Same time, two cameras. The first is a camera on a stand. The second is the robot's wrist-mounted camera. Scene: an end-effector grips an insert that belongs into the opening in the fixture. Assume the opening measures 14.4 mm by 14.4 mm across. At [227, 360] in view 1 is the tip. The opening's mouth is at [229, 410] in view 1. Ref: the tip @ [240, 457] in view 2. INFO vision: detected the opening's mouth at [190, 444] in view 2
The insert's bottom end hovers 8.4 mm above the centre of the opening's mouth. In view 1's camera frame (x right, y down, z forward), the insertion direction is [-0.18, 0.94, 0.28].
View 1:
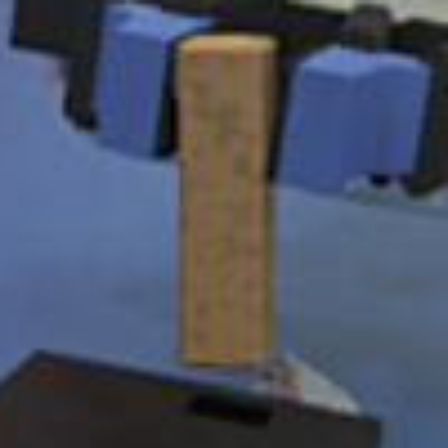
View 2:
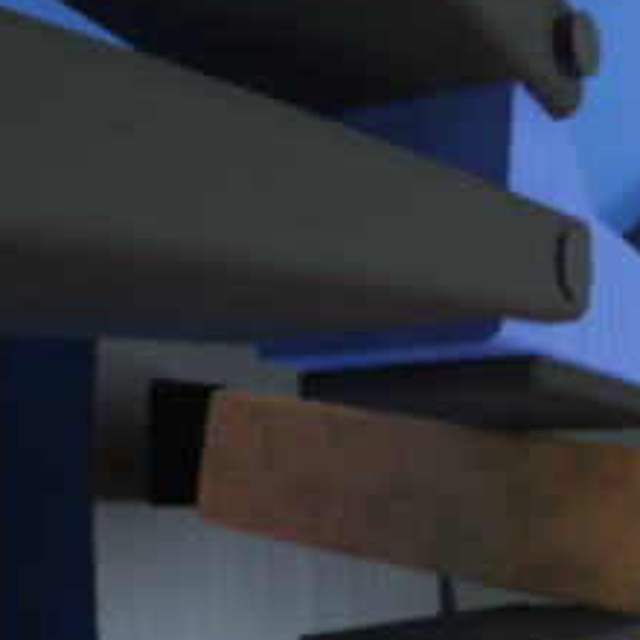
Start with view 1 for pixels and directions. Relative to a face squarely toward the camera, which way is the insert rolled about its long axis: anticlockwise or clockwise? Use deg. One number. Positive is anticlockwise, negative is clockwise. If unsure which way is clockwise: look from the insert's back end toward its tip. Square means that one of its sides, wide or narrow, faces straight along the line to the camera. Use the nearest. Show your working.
Across its tip, its midline runs from [192, 359] to [262, 362]
Square to the camera, that would run from [191, 360] to [263, 360]
So it's rolled about 11° clockwise
Final answer: -11

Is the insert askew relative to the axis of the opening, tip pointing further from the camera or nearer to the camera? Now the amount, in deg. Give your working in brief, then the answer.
If it were straight, the insert would be seen about 76° from end-on
It's seen about 77° from end-on
Its back end leans 77 - 76 = 1° further from the camera, so its tip points nearer to the camera
Final answer: nearer, 1°

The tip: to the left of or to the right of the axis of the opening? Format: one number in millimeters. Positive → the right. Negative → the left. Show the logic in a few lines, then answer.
Tip at [227, 360], opening at [229, 410]
Gap along the axis ≈ 8.4 mm
Pushed straight in, it lands at [219, 407]
Its miss has a component of 9.9 px to the left
Scale that way ≈ 5.89 px/mm
Offset = 9.9 / 5.89 = 1.7 mm
Final answer: -1.7

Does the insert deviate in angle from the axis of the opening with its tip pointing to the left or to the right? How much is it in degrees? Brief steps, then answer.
Tip at [227, 360]
50 mm back along its center line: [227, 63]
If it were straight, that would be at [275, 69]
The difference has a component of 47.8 px to the left
At about 6.12 px/mm, that's 47.8 / 6.12 = 7.8 mm
Its back end leans asin(7.8 / 50) = 9° that way, so its tip points to the right
Final answer: right, 9°

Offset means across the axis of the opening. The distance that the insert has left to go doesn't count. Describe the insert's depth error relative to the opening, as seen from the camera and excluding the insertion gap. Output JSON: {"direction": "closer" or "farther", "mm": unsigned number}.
{"direction": "farther", "mm": 0.8}

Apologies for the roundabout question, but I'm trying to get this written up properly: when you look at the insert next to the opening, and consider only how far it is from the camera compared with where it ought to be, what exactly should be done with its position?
Move it closer to the camera
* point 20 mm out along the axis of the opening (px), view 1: [248, 297]
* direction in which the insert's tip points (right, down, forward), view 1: [-0.02, 0.96, 0.27]
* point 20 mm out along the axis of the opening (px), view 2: [324, 437]
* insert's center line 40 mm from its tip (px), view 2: [561, 514]
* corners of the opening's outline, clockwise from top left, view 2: [147, 375], [232, 386], [231, 506], [146, 508]
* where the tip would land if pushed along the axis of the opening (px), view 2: [187, 459]
